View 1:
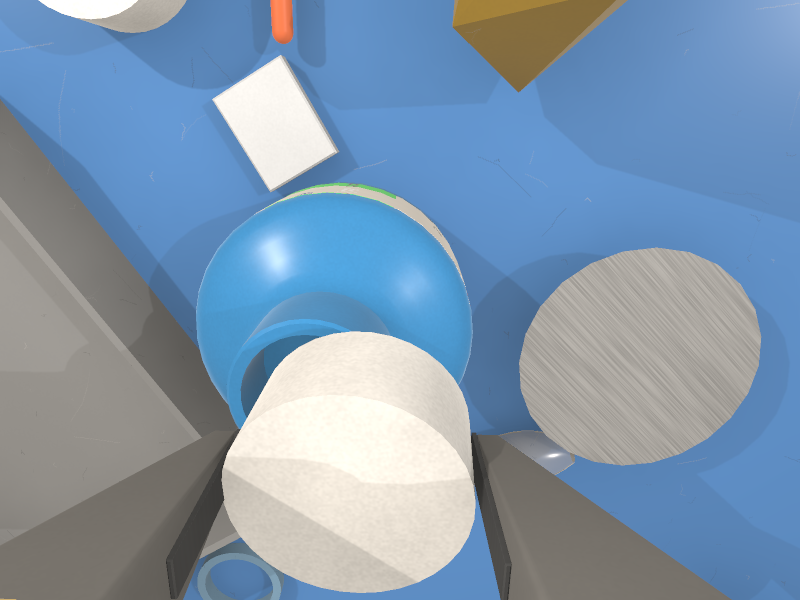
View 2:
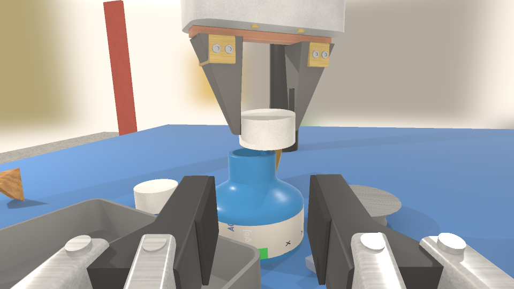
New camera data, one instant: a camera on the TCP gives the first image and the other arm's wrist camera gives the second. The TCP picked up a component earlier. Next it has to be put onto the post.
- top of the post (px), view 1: x=309, y=399
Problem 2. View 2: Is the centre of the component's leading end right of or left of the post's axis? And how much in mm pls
right, 12 mm
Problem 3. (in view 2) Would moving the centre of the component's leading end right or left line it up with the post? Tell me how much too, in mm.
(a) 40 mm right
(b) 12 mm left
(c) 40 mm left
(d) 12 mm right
b
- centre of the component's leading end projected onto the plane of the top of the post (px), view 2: x=267, y=150
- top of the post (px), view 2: x=251, y=151
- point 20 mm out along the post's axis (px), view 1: x=288, y=454
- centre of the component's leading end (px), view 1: x=364, y=424
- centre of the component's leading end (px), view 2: x=267, y=141
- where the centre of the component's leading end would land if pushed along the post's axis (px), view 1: x=367, y=407
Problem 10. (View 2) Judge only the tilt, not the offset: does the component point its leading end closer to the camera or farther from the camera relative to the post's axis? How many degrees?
farther, 6°
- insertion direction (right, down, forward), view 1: [0.02, -0.31, 0.95]
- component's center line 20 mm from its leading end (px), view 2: x=266, y=115
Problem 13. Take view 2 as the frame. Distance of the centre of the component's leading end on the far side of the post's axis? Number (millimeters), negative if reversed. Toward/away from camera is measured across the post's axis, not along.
4
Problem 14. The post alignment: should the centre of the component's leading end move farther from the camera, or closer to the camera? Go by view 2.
closer
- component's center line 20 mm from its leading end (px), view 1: x=348, y=497
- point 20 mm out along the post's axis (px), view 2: x=251, y=125
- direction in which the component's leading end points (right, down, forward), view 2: [0.03, 0.95, 0.30]
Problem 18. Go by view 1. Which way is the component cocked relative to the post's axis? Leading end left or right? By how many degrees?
right, 2°
